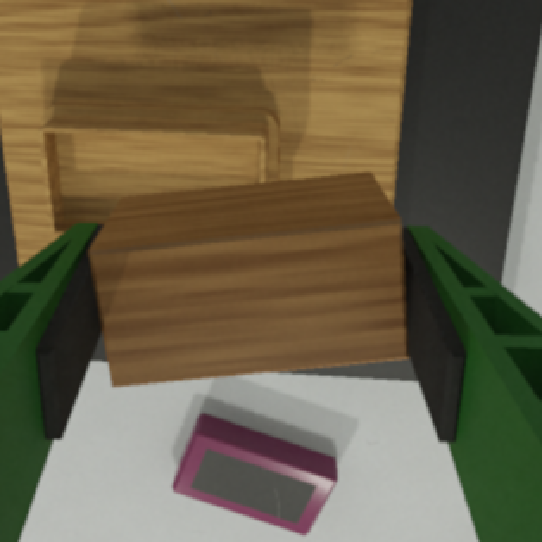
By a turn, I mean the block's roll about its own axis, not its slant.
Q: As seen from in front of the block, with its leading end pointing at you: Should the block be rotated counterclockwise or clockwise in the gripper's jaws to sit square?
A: counterclockwise
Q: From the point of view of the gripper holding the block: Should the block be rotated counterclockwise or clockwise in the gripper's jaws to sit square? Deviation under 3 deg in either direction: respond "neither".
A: clockwise
